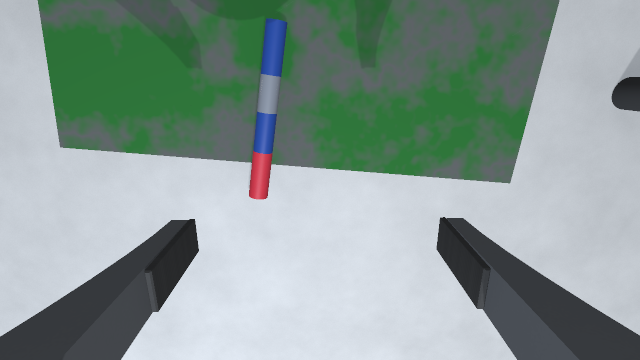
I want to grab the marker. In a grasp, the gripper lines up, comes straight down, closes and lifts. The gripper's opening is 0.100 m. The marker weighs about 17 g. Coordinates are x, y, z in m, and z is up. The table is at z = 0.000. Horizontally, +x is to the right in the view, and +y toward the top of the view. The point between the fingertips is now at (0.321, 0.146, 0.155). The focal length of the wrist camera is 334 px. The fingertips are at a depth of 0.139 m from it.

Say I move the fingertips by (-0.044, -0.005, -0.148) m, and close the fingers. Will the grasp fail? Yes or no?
No
